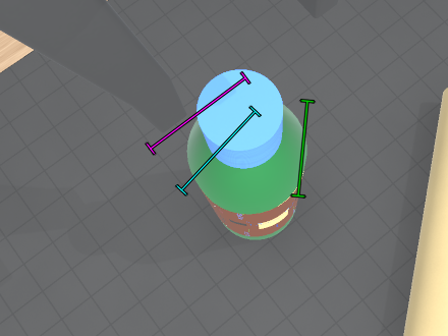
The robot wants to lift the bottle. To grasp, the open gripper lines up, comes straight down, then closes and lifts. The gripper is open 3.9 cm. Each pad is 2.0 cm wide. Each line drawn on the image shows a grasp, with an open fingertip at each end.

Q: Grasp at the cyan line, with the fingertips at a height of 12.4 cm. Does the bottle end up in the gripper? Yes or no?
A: No
